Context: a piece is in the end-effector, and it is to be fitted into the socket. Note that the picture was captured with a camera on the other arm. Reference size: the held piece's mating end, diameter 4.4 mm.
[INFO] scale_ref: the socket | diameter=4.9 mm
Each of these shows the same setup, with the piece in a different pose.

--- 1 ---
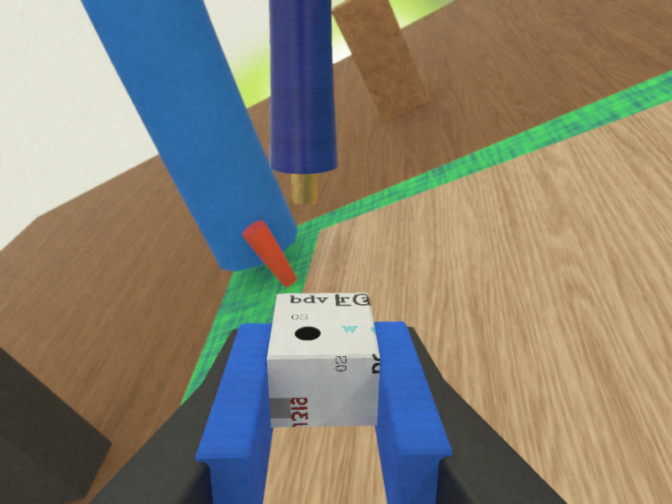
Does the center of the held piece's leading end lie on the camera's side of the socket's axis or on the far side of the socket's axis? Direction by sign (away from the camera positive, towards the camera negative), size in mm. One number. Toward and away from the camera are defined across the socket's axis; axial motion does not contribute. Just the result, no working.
0.0

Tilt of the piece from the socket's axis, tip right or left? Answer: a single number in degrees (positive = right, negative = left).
0
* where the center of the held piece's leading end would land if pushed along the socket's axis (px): (307, 333)
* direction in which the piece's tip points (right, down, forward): [0.00, 0.92, 0.40]
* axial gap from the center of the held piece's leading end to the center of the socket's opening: 27.3 mm

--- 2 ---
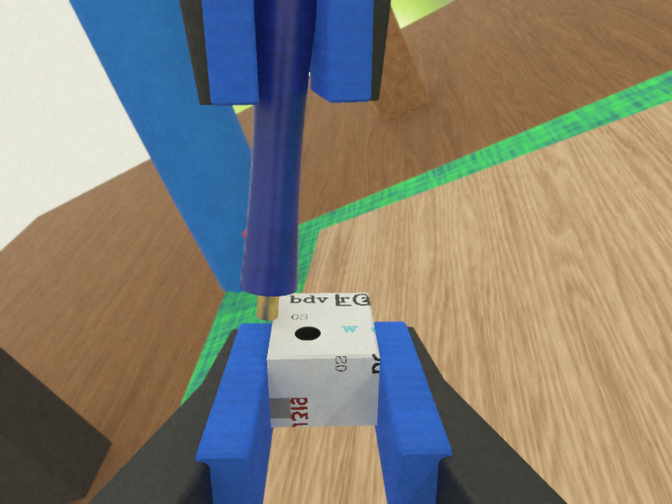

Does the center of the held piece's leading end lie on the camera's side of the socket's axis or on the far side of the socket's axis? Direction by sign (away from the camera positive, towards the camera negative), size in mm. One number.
6.3

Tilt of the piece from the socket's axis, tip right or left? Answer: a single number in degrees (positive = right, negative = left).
-6
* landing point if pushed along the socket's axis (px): (267, 318)
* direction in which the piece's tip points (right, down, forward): [-0.09, 0.97, 0.25]
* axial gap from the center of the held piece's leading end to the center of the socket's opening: 0.5 mm

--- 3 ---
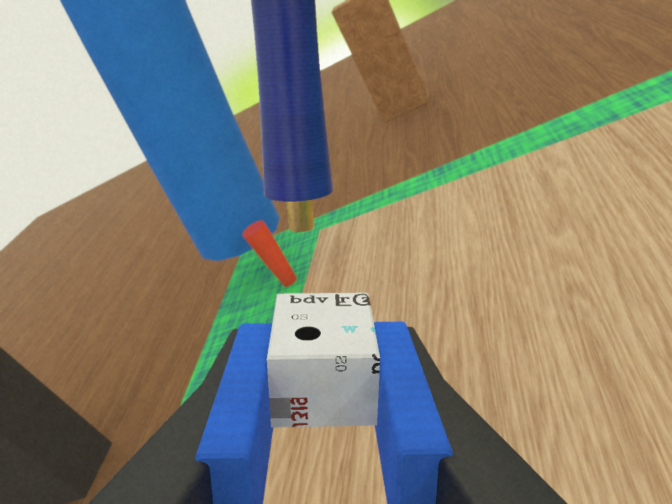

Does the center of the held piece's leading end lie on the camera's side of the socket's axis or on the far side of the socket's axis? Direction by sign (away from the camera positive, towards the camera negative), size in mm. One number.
-3.2

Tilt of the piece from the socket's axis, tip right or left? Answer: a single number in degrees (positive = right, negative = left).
3
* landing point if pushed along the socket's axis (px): (304, 342)
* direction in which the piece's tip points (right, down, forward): [0.05, 0.93, 0.37]
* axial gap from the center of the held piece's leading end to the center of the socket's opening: 23.5 mm

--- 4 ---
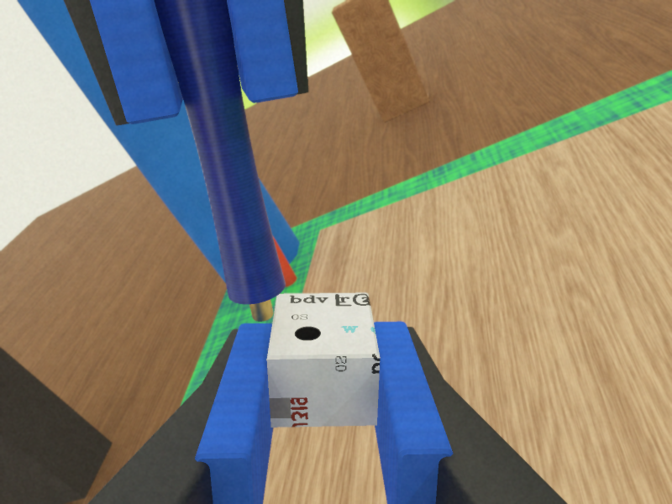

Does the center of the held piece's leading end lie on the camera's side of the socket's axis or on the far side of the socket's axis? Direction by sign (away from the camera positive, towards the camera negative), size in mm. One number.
6.9

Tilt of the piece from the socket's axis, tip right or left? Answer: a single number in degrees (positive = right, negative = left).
8
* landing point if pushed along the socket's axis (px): (263, 317)
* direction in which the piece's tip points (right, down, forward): [0.13, 0.89, 0.43]
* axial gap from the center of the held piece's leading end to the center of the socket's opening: 0.4 mm

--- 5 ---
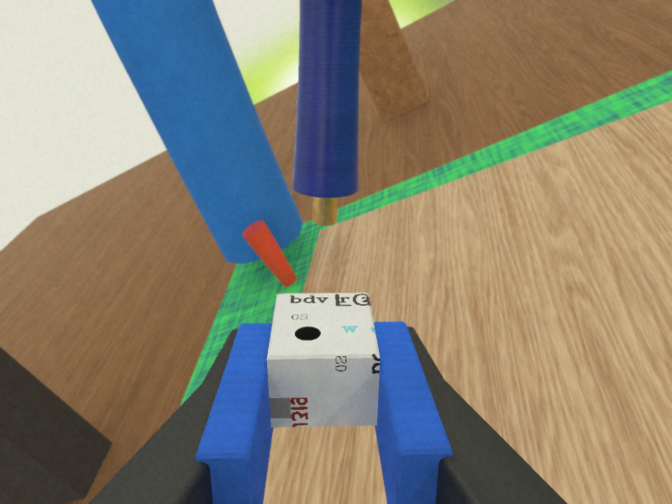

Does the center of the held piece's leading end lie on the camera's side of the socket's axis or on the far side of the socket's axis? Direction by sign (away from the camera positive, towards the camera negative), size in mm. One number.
0.7

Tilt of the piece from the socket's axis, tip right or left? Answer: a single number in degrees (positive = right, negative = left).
-2
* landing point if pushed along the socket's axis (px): (325, 331)
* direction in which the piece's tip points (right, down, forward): [-0.04, 0.91, 0.42]
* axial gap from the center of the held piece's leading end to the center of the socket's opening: 23.2 mm

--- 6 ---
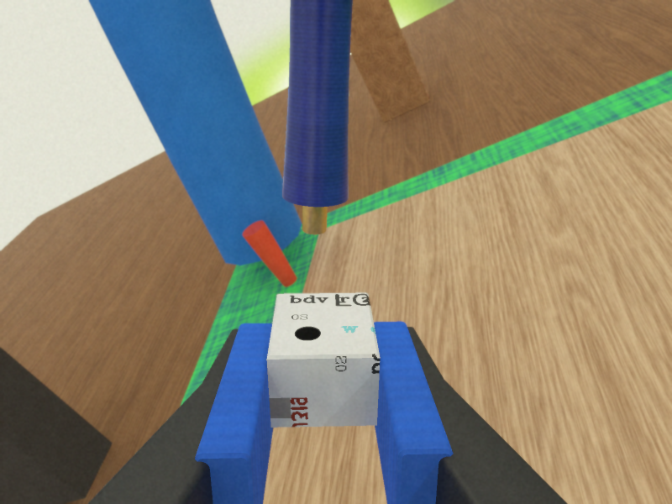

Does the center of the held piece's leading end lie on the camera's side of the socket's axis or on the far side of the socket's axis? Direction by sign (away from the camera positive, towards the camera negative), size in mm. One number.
0.4

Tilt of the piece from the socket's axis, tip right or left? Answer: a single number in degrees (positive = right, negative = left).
-2
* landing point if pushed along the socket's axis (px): (315, 332)
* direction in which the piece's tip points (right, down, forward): [-0.05, 0.91, 0.41]
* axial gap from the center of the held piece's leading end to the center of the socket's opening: 21.6 mm

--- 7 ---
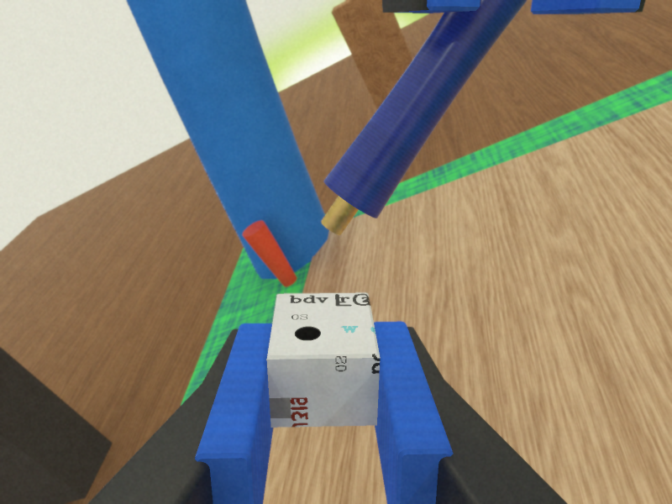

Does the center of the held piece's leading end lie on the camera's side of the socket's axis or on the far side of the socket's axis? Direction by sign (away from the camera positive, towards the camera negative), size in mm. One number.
0.8

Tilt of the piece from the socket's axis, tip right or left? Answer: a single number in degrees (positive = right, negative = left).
-34
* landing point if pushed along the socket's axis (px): (330, 330)
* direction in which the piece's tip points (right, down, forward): [-0.56, 0.80, 0.23]
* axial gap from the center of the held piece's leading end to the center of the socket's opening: 21.8 mm

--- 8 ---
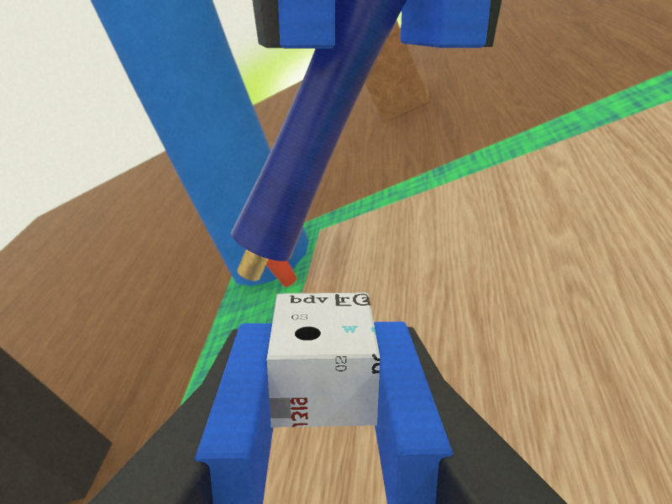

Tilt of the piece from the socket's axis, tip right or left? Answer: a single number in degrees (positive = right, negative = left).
-25
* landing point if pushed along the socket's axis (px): (252, 335)
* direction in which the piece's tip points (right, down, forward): [-0.42, 0.86, 0.28]
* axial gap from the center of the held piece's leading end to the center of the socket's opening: 13.3 mm
